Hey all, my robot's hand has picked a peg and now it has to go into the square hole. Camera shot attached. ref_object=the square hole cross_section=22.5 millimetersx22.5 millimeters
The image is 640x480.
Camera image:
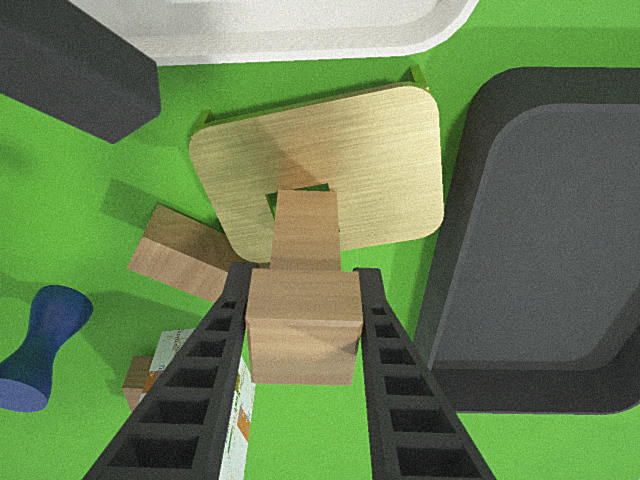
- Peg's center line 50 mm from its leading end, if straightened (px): (300, 325)

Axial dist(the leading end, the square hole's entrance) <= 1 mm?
Yes
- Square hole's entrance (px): (303, 213)
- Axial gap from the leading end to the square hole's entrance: 0.4 mm
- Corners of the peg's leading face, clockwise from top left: (278, 189), (336, 191), (332, 236), (278, 234)
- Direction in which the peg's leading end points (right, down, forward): [-0.01, -0.66, 0.75]
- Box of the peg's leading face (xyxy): [278, 189, 336, 236]
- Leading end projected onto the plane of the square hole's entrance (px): (306, 213)
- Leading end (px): (306, 213)

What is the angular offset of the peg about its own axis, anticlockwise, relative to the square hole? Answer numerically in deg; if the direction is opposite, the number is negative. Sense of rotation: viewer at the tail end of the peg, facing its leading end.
-16

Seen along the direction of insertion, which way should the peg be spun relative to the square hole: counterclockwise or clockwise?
It should be spun counterclockwise.
